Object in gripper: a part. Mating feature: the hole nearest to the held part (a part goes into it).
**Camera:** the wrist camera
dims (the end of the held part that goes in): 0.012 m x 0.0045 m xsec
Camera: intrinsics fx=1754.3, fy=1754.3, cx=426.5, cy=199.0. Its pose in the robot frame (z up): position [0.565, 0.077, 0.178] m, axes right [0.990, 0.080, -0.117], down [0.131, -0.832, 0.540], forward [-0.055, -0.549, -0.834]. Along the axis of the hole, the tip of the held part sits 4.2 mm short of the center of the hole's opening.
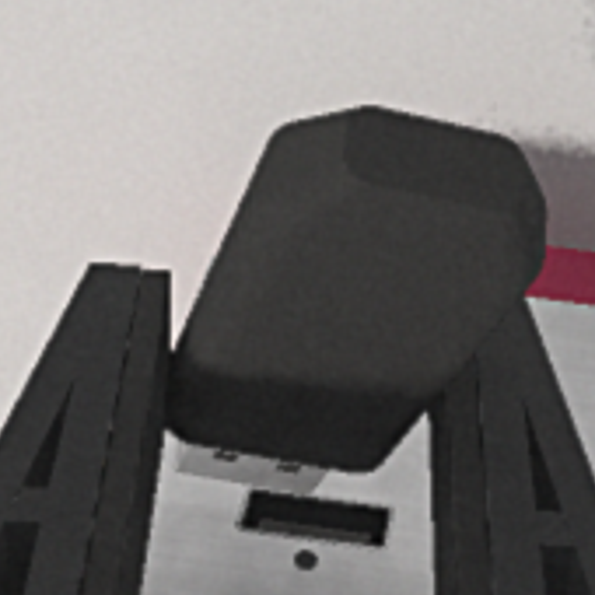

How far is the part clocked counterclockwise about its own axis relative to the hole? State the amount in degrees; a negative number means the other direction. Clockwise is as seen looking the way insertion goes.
8

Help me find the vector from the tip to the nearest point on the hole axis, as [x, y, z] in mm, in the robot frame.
[6.5, 0.0, 1.3]

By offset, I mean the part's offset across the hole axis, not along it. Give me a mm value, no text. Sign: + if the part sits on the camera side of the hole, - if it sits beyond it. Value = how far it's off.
-2.3

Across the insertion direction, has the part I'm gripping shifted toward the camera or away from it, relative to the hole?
It has shifted away from the camera.

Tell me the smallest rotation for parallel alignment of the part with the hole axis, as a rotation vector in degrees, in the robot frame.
[-25, 0, 17]

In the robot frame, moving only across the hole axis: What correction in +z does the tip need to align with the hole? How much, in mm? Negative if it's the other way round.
1.3

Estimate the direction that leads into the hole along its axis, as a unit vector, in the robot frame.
[0.00, -1.00, 0.00]

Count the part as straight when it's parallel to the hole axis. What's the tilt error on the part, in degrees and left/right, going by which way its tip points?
12° left

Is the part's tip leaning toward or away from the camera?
It's leaning away from the camera.

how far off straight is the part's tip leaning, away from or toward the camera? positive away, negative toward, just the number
+28°
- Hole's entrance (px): (316, 518)
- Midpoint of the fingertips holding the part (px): (303, 341)
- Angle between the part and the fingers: 63°
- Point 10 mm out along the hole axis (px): (321, 429)
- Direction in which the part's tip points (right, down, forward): [-0.30, 0.46, 0.84]
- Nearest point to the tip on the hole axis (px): (318, 481)
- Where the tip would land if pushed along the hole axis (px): (244, 496)
